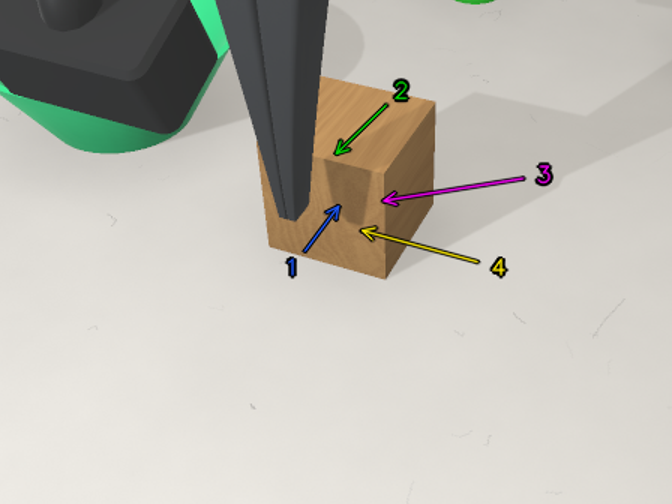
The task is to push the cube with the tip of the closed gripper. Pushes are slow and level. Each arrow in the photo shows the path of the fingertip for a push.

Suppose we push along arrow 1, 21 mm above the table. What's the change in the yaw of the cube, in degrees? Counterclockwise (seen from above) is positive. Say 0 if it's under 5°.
0
